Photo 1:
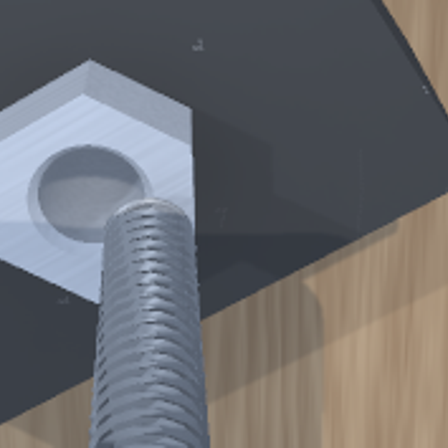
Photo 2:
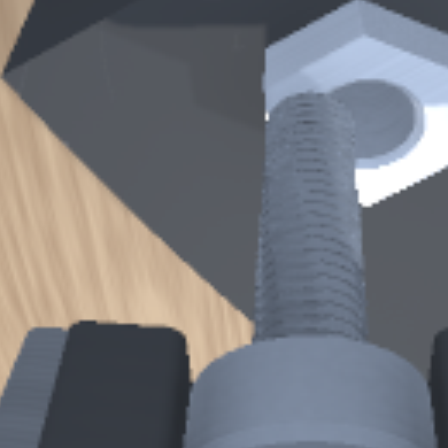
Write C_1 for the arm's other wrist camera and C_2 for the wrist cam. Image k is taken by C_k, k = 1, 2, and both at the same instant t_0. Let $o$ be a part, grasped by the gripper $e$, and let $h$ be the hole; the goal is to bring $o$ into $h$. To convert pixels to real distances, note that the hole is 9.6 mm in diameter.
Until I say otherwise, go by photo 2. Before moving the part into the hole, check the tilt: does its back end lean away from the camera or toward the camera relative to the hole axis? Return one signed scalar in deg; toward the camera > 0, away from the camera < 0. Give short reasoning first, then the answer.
If it were straight, the part would be seen about 39° from end-on
It's seen about 37° from end-on
Its back end leans 39 - 37 = 2° toward the camera, so its leading end points away from the camera
Answer: 2
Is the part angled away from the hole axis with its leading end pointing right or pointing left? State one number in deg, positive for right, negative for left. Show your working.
Leading end at (310, 124)
30 mm back along its center line: (310, 391)
If it were straight, that would be at (324, 397)
The difference has a component of 13.6 px left
At about 15.51 px/mm, that's 13.6 / 15.51 = 0.9 mm
Its back end leans asin(0.9 / 30) = 2° that way, so its leading end points right
Answer: 2
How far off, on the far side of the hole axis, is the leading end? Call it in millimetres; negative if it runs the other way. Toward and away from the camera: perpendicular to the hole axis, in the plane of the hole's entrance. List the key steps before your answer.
Photo 2: leading end at (310, 124), hole at (365, 126)
Photo 1: leading end at (149, 234), hole at (90, 202)
Let g be the gap along the axis, d the offset away from photo 2's camera, and s the offset to the right in photo 2
s ≈ -5.0 mm
In photo 2 it looks -0.8 mm out along the axis: 0.63 g + 0.77 d + 0.03 s = -0.8
In photo 1 it looks 1.8 mm out along the axis: 0.58 g - 0.8 d + 0.19 s = 1.8
Solving: g = 1.7 mm, d = -2.2 mm
Answer: -2.2
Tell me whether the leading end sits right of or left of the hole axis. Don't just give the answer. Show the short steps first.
Leading end at (310, 124), hole at (365, 126)
Gap along the axis ≈ 1.7 mm
Pushed straight in, it lands at (309, 112)
Its miss has a component of 54.9 px left
Scale that way ≈ 10.88 px/mm
Offset = 54.9 / 10.88 = 5.0 mm
Answer: Left
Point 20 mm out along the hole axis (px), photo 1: (62, 385)
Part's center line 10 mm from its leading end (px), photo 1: (149, 322)
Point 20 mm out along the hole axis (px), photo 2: (387, 285)
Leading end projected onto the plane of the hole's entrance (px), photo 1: (149, 221)
